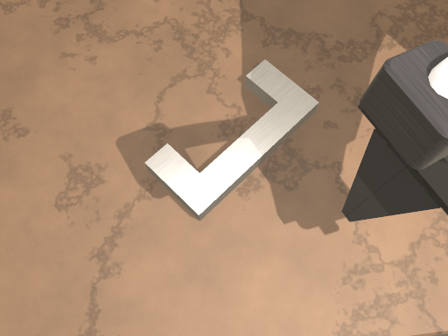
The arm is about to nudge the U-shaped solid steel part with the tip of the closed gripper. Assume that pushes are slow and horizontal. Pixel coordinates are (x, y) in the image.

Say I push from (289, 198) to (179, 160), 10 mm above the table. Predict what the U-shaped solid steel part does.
It slides, and turns clockwise by about 30° (seen from above).
